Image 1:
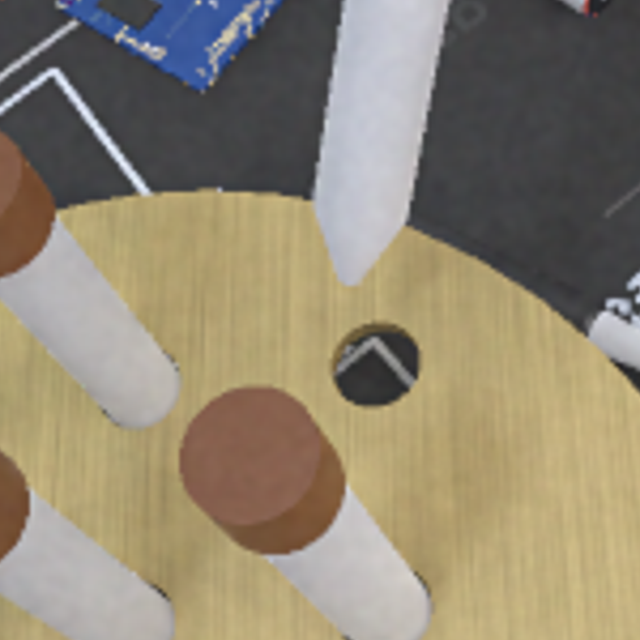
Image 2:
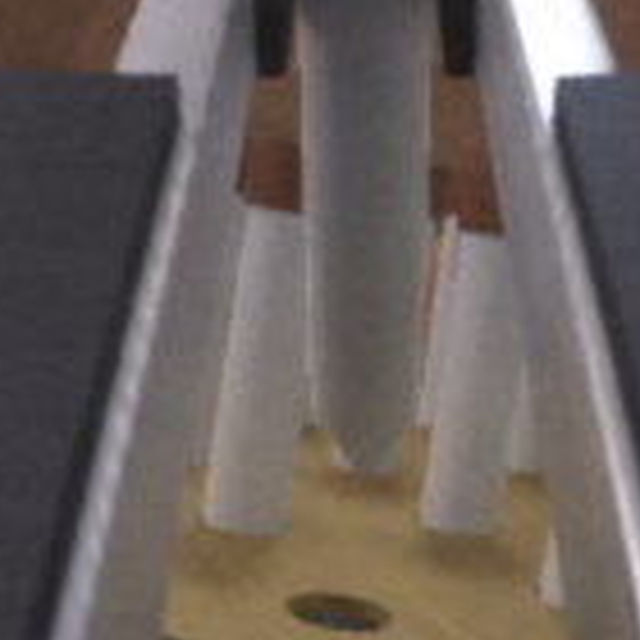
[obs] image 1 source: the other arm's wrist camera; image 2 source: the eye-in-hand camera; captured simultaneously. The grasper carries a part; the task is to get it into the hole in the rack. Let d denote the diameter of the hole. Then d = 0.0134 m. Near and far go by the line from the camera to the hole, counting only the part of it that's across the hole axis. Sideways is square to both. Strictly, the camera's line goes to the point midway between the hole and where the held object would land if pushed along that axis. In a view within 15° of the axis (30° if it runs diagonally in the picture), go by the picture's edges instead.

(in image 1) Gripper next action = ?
Tilt the part's rear end 30° left and 18° closer to the camera, pivoting on its lower end. Shift the part 2.4 mm left and 2.2 mm closer to the camera. Then guide it straight in.
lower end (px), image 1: [349, 278]
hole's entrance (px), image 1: [375, 364]
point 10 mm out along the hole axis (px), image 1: [359, 334]
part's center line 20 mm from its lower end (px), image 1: [370, 149]
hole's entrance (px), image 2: [340, 611]
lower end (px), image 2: [365, 465]
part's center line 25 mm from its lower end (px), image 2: [365, 311]
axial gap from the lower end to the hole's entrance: 20.9 mm
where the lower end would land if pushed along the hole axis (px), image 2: [340, 620]
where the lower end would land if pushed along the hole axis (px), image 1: [383, 344]
